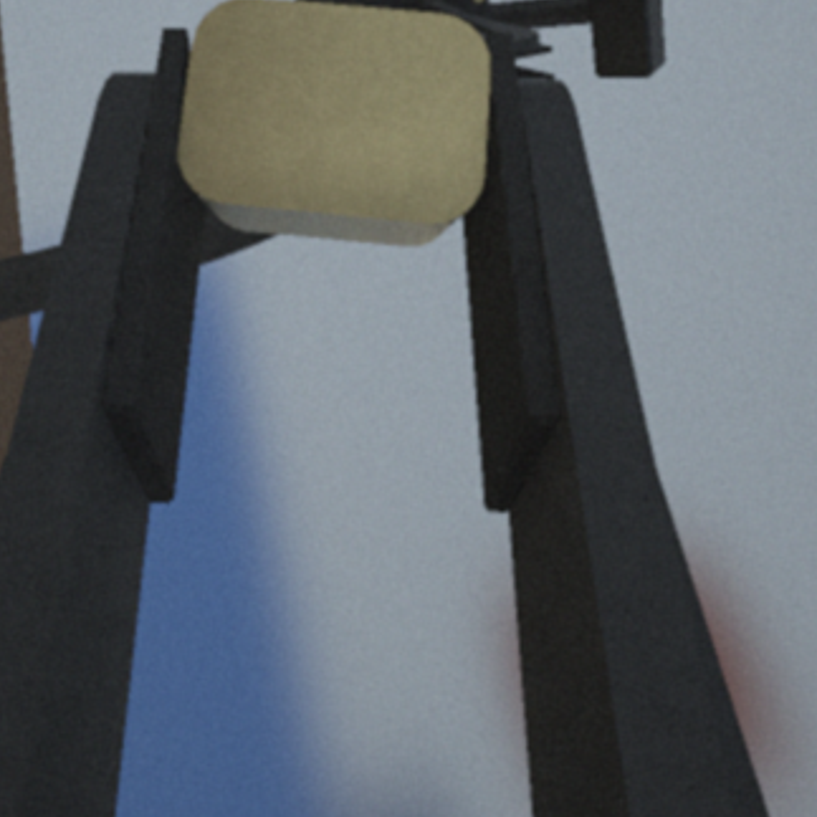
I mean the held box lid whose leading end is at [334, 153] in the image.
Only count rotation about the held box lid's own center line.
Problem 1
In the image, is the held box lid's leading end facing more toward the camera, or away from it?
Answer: away

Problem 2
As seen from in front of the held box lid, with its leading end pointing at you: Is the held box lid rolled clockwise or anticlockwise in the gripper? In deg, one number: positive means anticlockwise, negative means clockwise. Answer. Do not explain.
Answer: 4

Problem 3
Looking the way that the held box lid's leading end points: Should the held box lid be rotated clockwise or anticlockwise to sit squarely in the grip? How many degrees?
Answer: 4 degrees anticlockwise
